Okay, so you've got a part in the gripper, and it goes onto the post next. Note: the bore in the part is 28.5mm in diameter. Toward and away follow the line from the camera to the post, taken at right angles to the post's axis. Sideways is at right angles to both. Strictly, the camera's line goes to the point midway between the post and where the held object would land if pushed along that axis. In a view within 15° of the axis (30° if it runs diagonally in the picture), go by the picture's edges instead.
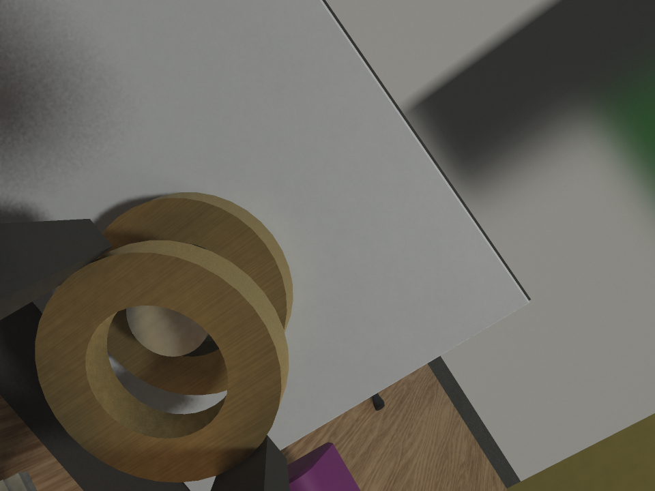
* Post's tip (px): (167, 316)
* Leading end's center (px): (172, 353)
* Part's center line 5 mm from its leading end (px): (163, 365)
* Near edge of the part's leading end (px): (249, 275)
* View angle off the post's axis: 31.0 degrees
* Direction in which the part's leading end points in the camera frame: [0.11, -0.27, 0.96]
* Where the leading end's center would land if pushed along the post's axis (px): (184, 339)
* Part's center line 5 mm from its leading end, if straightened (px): (163, 364)

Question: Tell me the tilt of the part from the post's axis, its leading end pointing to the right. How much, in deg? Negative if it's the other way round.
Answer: -1.4

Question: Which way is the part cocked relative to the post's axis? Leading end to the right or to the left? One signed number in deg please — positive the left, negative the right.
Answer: +1.4

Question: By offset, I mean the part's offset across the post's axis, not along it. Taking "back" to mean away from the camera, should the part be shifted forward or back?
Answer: forward

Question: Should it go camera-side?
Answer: Yes.

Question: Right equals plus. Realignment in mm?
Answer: -6.2 mm
